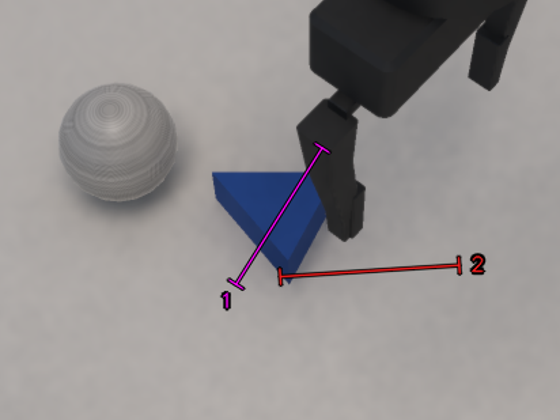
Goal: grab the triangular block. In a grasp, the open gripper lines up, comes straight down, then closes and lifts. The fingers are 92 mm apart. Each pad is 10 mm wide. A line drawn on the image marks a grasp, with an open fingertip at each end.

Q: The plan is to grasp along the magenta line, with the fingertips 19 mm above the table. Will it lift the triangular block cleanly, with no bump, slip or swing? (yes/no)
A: yes
